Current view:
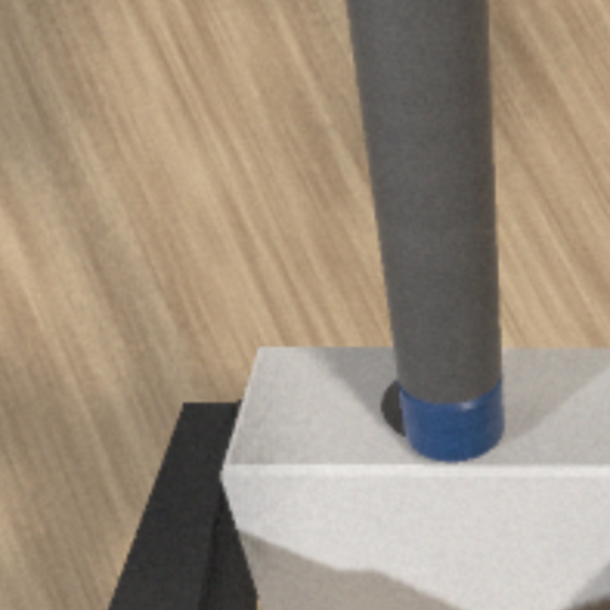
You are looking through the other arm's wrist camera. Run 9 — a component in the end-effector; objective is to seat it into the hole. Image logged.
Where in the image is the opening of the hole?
(437, 402)
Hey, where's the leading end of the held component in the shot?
(455, 433)
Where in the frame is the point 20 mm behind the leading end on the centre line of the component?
(442, 281)
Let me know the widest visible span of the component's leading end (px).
81 px
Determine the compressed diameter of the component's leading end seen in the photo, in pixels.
55 px
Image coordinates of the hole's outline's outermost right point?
(494, 399)
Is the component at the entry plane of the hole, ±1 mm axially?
yes
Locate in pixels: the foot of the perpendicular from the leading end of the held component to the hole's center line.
(437, 398)
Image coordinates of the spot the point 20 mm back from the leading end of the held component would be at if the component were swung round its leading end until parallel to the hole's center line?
(448, 285)
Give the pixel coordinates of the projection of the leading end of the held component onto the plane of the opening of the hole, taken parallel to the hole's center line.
(455, 438)
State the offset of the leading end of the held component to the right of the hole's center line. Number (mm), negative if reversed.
1.8
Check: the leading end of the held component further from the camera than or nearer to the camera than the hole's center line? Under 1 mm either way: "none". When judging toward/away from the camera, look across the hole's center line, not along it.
nearer
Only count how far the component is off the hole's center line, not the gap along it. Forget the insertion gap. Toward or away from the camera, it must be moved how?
Away from the camera
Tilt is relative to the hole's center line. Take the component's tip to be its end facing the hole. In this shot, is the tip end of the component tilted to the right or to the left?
It's tilted to the right.
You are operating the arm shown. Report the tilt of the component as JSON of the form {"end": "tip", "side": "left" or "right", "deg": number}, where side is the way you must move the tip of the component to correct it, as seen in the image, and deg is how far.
{"end": "tip", "side": "left", "deg": 2}
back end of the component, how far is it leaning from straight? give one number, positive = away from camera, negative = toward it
+2°
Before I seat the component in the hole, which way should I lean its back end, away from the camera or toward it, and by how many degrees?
Toward the camera, by 2 degrees.
